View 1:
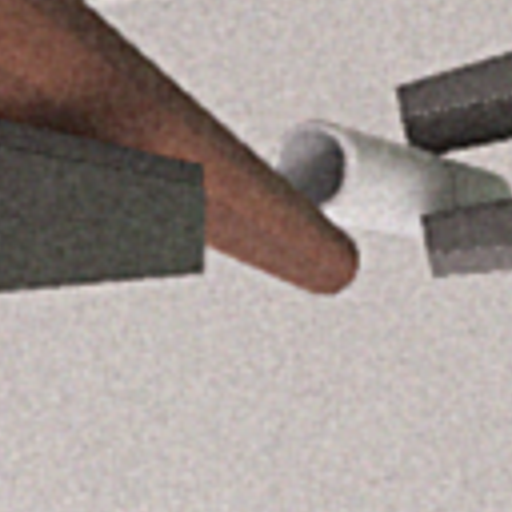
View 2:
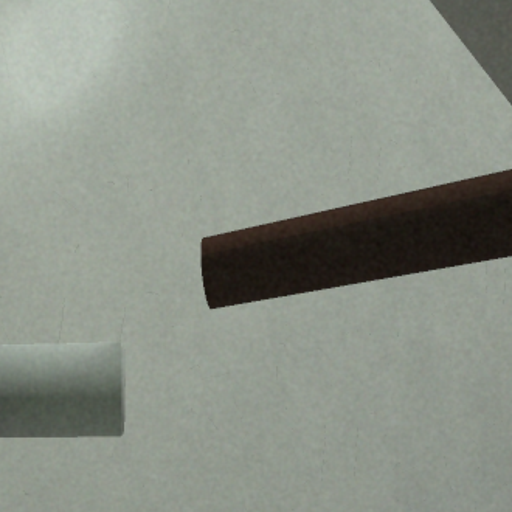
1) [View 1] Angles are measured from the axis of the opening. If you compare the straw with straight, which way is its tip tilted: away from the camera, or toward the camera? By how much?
Away from the camera, 19 degrees

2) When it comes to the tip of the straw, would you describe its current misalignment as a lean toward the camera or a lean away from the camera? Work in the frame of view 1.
Away

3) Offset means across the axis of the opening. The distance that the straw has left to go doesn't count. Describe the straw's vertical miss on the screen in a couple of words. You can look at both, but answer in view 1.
Too far down

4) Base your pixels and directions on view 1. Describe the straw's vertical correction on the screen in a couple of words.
Move it up

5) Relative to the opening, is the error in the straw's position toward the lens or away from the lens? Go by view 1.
Toward the lens

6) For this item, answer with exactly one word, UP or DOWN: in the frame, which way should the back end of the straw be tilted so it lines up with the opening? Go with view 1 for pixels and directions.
DOWN
